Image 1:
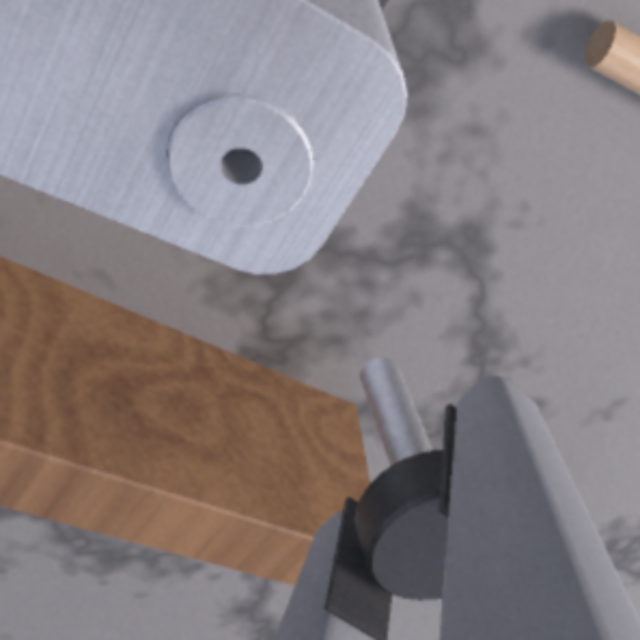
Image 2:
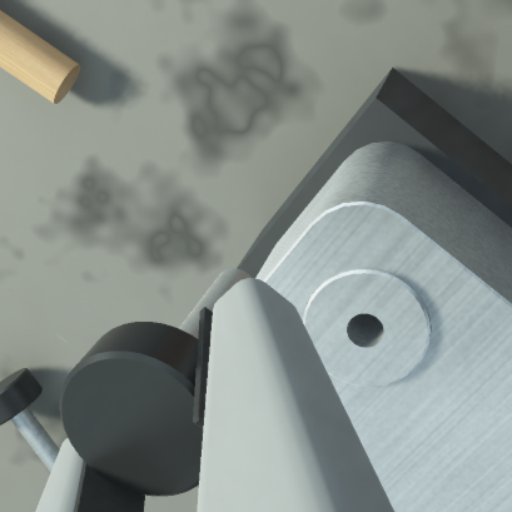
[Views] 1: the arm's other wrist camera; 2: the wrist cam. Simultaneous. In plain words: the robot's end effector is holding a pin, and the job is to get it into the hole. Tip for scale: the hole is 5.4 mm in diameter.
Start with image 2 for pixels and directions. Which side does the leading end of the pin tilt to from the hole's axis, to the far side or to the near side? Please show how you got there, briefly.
If it were straight, the pin would be seen about 25° from end-on
It's seen about 32° from end-on
Its rear end leans 32 - 25 = 7° to the far side, so its leading end points to the near side
=> near side
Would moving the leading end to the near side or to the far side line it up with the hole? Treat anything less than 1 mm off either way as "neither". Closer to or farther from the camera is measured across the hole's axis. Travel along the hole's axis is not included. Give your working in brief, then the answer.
Image 2: leading end at [236, 287], hole at [365, 330]
Image 1: leading end at [379, 374], hole at [241, 166]
Let g be the gap along the axis, d the offset away from image 2's camera, and s the offset to the right in image 2
s ≈ -17.7 mm
In image 2 it looks -0.8 mm out along the axis: 0.41 g + 0.9 d + 0.13 s = -0.8
In image 1 it looks 25.3 mm out along the axis: 0.51 g - 0.84 d - 0.2 s = 25.3
Solving: g = 25.9 mm, d = -10.2 mm
=> far side
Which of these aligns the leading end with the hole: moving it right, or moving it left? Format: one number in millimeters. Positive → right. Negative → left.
+17.7
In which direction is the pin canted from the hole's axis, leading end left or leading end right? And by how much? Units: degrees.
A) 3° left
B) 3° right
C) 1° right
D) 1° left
B
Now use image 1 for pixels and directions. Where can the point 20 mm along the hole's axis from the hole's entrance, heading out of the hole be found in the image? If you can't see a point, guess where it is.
[249, 257]
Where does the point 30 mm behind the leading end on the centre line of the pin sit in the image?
[444, 545]
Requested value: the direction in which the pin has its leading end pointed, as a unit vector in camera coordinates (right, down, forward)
[-0.29, -0.63, 0.72]
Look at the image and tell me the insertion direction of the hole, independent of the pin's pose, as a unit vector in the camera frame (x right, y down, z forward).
[-0.21, -0.71, 0.67]
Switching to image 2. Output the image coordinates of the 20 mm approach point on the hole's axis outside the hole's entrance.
[347, 391]
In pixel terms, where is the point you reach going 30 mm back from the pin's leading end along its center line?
[138, 425]
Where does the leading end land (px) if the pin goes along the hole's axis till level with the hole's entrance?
[278, 222]
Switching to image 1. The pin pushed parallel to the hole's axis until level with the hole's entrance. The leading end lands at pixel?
[354, 251]
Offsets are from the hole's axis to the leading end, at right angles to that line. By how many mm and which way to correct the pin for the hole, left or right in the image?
13.3 mm left
